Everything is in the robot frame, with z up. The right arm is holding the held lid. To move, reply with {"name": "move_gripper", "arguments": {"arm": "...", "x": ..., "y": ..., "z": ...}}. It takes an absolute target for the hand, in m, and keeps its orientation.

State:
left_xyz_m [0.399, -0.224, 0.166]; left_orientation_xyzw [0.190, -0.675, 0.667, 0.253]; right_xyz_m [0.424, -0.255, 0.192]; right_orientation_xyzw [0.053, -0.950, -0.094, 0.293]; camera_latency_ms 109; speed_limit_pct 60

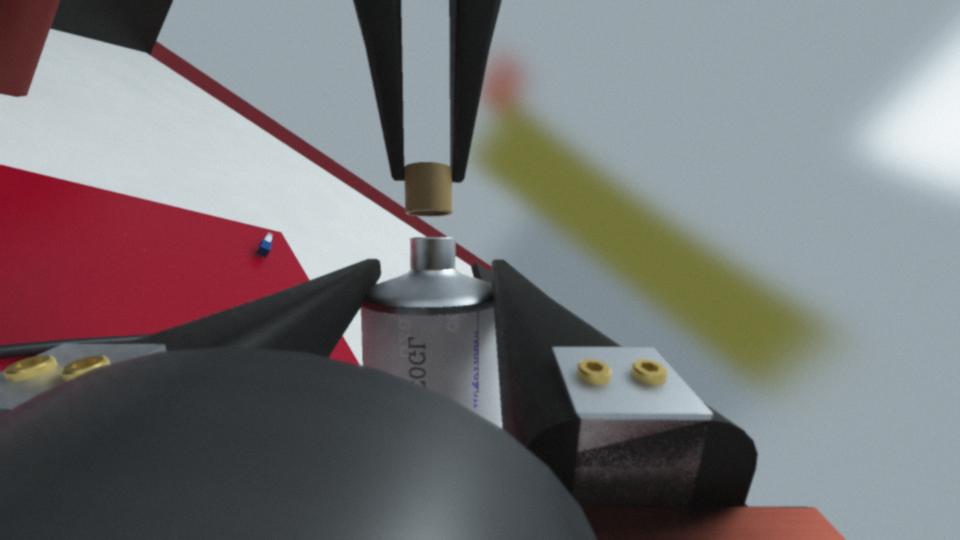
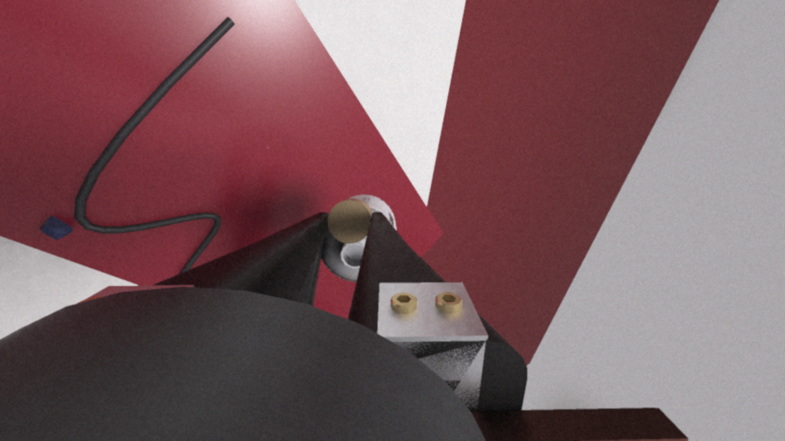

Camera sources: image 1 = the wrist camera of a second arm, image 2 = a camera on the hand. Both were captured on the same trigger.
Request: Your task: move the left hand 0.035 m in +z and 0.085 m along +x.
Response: {"name": "move_gripper", "arguments": {"arm": "left", "x": 0.484, "y": -0.224, "z": 0.201}}
